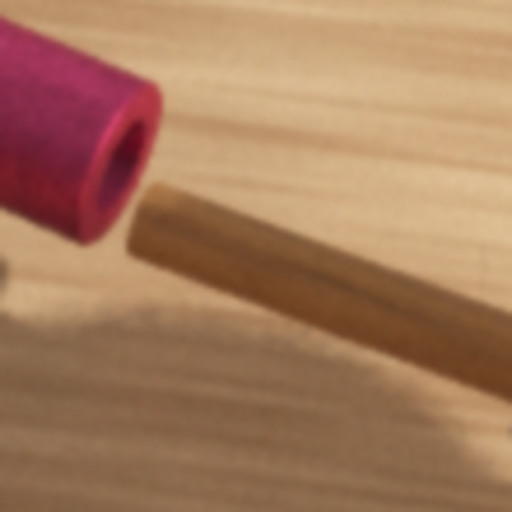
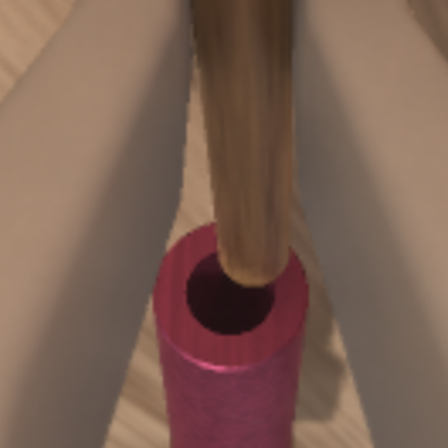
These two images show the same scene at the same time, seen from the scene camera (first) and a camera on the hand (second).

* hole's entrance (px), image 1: [122, 166]
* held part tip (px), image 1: [144, 219]
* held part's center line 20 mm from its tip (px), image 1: [306, 280]
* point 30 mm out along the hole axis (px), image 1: [362, 272]
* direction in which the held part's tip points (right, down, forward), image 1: [-0.88, -0.34, 0.33]
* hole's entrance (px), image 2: [230, 291]
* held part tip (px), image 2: [254, 251]
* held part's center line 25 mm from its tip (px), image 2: [250, 166]
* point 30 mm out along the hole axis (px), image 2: [229, 181]
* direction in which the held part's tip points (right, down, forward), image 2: [0.00, 0.58, 0.82]
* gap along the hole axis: 4.7 mm
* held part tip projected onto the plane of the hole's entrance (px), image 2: [253, 266]
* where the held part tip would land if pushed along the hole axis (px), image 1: [107, 202]

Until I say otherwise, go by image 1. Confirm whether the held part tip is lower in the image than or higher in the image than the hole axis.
lower

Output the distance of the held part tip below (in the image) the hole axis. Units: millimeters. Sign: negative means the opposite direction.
4.5

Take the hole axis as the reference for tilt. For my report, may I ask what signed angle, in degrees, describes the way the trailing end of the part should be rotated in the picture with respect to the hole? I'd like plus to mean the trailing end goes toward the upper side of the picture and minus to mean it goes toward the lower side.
-3°

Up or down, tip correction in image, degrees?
Up 3°

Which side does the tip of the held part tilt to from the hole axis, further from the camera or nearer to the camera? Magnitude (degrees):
1° further

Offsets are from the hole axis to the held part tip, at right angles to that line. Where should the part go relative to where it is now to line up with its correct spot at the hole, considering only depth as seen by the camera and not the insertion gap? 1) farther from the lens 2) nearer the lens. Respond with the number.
2

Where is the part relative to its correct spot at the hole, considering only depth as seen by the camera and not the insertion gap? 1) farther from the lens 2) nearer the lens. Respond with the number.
1
